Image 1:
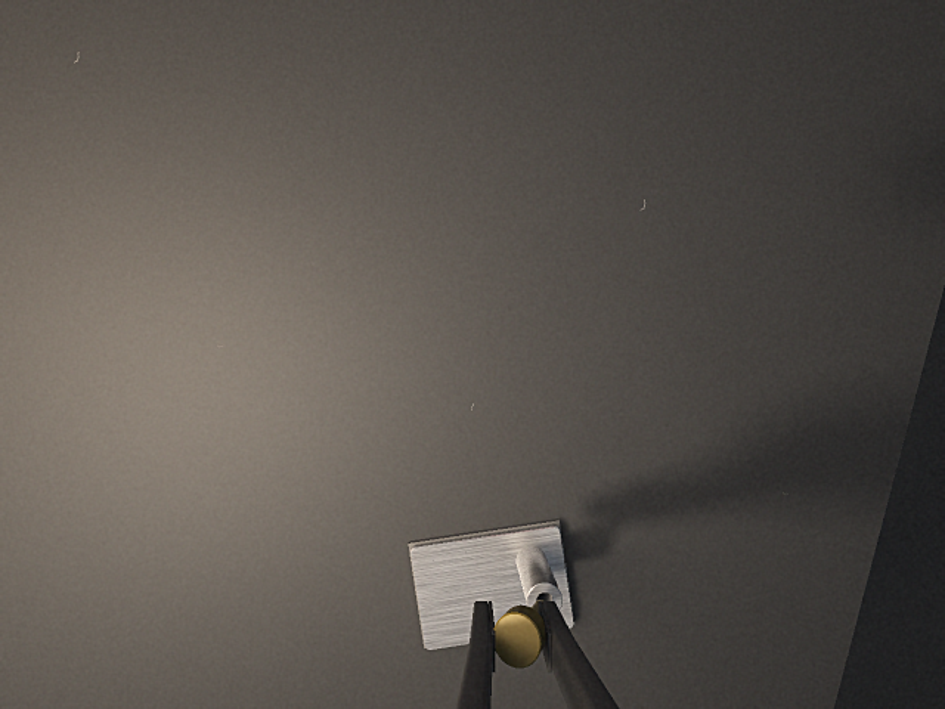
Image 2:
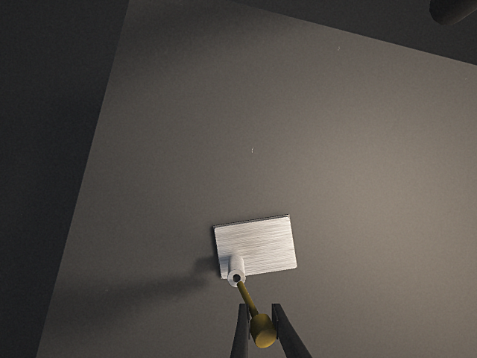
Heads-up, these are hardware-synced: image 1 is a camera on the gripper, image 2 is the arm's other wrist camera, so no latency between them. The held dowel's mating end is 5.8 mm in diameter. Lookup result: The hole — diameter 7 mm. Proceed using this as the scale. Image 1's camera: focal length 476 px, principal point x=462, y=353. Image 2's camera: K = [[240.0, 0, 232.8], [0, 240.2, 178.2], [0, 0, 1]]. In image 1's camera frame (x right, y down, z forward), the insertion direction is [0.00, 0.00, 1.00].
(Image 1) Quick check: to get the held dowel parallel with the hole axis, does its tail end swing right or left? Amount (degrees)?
12° right
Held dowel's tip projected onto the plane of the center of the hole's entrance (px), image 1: x=538, y=597
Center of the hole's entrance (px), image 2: x=236, y=278
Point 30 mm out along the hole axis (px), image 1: x=558, y=642
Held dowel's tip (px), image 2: x=239, y=284
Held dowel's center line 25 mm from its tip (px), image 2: x=251, y=306
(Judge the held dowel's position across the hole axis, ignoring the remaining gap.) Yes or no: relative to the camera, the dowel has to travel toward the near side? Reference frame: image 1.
No
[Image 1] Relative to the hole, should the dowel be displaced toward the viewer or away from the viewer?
Away from the viewer
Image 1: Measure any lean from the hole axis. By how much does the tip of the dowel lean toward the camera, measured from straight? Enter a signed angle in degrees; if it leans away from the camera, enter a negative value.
-21°
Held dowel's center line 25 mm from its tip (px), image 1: x=530, y=620
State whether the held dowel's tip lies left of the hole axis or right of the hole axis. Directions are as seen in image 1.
Left
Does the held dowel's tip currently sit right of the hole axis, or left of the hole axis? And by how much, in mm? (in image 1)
2 mm left
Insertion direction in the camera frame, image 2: [0.00, 0.00, 1.00]
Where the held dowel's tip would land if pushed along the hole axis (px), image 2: x=239, y=280
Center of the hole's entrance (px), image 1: x=544, y=601
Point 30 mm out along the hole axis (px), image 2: x=236, y=294
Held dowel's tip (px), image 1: x=541, y=607
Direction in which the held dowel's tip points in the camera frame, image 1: [0.31, 0.28, 0.91]
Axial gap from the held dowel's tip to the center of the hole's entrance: 8 mm
